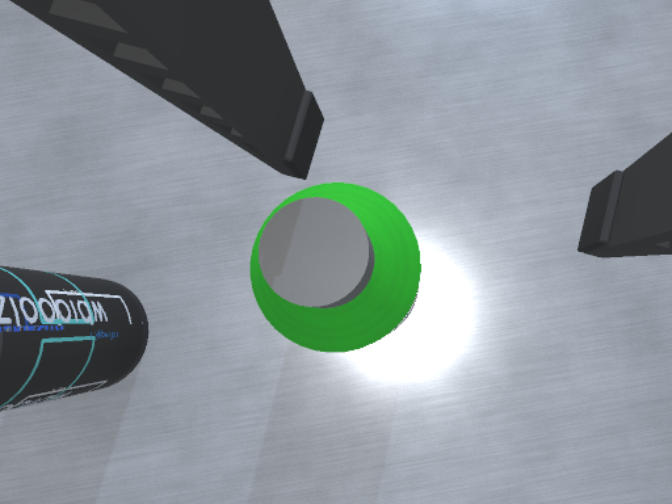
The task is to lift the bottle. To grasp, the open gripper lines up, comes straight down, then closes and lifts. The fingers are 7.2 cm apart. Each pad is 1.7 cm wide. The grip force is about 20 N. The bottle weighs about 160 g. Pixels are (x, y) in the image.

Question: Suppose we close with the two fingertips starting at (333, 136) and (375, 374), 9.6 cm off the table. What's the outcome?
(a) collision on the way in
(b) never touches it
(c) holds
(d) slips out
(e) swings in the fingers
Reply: c
